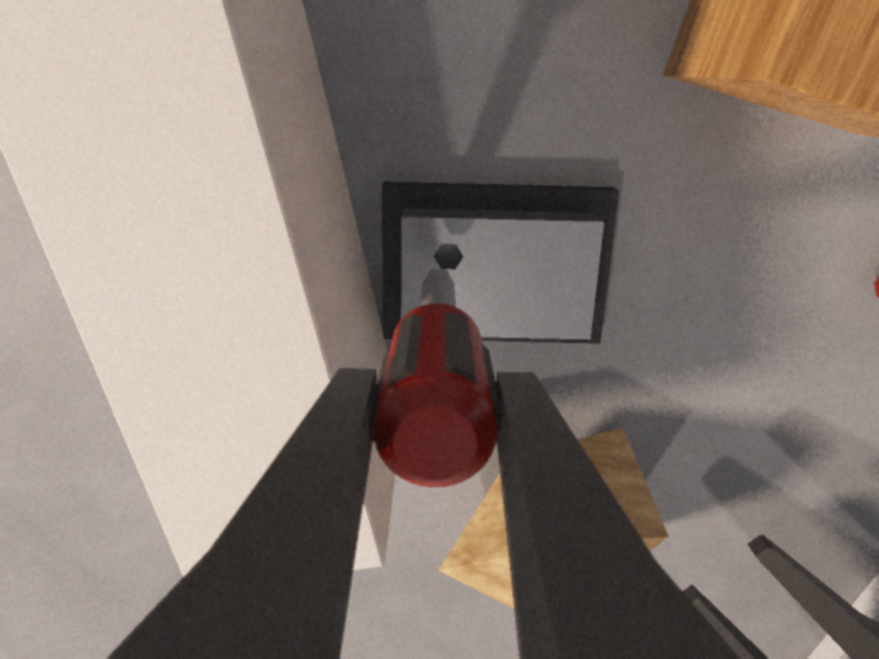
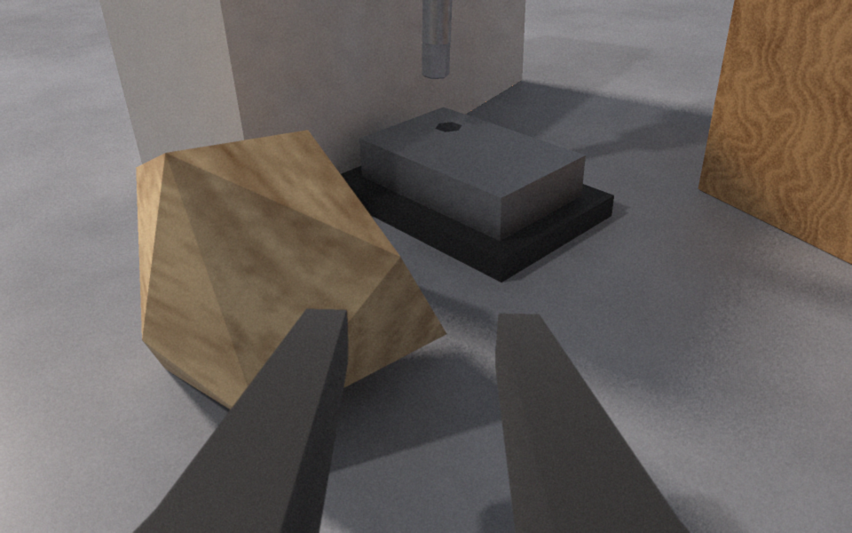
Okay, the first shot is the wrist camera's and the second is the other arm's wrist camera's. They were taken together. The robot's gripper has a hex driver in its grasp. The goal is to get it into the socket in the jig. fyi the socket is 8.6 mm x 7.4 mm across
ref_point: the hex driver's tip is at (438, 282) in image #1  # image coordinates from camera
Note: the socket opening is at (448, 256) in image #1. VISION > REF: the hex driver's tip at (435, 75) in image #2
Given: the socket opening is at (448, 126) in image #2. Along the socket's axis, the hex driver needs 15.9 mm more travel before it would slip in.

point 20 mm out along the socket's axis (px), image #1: (449, 277)
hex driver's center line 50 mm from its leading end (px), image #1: (437, 346)
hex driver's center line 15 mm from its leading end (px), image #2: (436, 23)
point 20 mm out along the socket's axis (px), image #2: (447, 61)
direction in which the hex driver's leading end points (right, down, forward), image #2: [-0.02, 0.86, 0.50]
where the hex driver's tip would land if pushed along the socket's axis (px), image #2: (436, 127)
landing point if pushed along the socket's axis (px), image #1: (439, 265)
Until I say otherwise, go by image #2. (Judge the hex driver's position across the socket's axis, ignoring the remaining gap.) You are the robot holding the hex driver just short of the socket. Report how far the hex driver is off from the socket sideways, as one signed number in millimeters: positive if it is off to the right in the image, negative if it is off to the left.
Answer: -3.7 mm
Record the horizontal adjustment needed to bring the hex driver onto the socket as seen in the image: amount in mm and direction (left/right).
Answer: 3.7 mm right
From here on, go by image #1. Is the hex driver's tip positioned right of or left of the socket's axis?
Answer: left
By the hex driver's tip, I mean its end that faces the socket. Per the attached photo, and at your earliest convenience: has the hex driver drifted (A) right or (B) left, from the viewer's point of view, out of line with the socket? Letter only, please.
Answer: B
